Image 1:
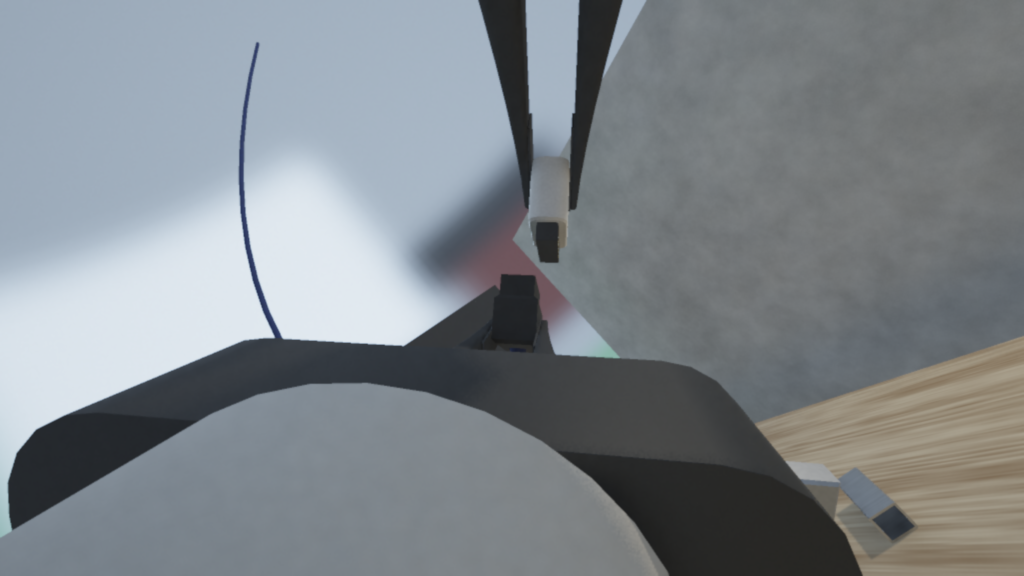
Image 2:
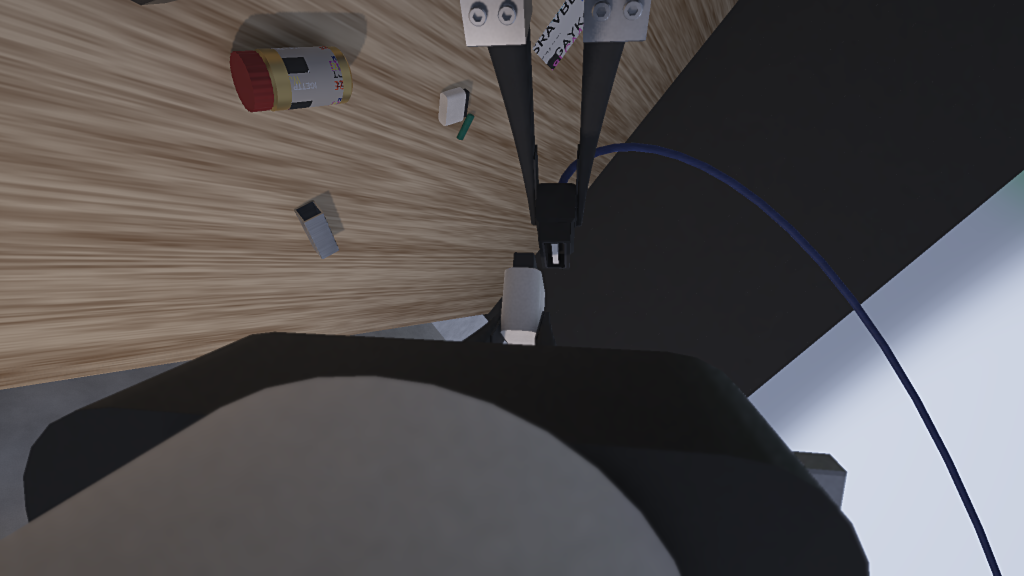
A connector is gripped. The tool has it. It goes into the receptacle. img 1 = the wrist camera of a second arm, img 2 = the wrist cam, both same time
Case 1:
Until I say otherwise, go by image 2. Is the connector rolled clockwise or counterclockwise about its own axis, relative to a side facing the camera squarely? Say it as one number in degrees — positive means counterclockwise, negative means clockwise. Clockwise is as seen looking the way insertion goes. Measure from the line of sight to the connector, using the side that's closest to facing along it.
6
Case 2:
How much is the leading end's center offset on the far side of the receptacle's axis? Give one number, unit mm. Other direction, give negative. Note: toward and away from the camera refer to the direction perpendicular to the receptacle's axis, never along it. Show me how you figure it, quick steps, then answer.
Image 2: leading end at (527, 265), receptacle at (555, 256)
Image 1: leading end at (547, 252), receptacle at (522, 285)
Let g be the gap along the axis, d the offset away from image 2's camera, and s the offset to the right in image 2
s ≈ -10.6 mm
In image 2 it looks 4.1 mm out along the axis: 0.94 g + 0.35 d + 0.01 s = 4.1
In image 1 it looks 12.1 mm out along the axis: 0.98 g - 0.22 d - 0.04 s = 12.1
Solving: g = 9.1 mm, d = -12.5 mm
Answer: -12.5
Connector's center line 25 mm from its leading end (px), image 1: (551, 186)
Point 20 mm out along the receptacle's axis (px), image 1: (525, 235)
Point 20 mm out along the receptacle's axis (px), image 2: (552, 303)
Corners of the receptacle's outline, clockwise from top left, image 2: (543, 242), (564, 243), (564, 267), (547, 267)
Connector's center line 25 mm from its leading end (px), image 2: (522, 330)
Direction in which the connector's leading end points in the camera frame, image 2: [0.07, -0.95, 0.29]
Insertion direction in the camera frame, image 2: [0.07, -0.96, 0.28]
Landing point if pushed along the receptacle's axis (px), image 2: (528, 243)
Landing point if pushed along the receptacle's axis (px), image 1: (546, 277)
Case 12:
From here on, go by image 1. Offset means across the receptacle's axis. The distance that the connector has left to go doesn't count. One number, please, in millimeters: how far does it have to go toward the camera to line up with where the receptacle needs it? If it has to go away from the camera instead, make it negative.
-13.9 mm
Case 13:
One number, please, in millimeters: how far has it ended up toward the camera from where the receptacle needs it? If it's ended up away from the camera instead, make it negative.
+13.9 mm
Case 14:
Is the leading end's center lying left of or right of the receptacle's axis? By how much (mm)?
Right, 8.7 mm
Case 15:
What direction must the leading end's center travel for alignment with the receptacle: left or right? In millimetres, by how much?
Left, 8.7 mm
